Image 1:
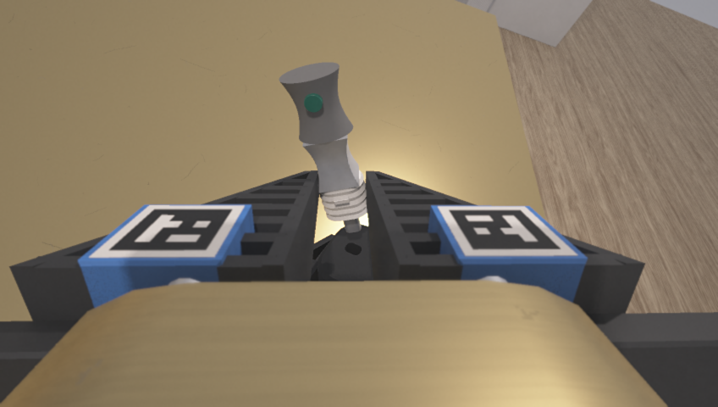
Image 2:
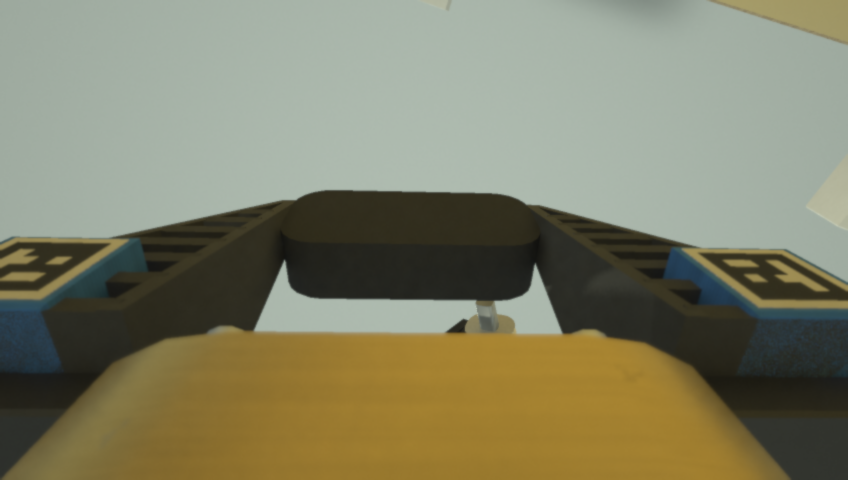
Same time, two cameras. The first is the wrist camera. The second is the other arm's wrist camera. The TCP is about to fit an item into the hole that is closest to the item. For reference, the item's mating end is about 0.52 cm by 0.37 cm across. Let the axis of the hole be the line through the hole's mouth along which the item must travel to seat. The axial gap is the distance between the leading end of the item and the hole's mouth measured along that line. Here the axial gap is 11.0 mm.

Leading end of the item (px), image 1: [353, 228]
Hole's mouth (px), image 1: [353, 248]
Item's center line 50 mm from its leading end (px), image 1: [312, 85]
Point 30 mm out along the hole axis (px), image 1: [355, 187]
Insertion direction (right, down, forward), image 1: [-0.04, 0.70, 0.71]
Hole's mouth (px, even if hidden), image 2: [488, 268]
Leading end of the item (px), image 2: [484, 301]
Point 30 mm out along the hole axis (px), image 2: [477, 352]
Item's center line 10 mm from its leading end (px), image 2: [490, 328]
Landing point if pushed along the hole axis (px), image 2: [488, 268]
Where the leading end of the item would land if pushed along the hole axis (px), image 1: [352, 248]

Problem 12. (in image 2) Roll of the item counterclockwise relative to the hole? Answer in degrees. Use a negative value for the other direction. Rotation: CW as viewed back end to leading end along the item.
29.1

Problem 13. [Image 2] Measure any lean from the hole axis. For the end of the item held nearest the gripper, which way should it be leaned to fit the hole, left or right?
left

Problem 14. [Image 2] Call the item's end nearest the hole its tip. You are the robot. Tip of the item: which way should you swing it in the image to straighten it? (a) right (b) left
a

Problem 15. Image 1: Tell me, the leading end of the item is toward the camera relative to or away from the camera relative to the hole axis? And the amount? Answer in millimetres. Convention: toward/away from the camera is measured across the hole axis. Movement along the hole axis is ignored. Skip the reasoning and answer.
Away, 0.1 mm
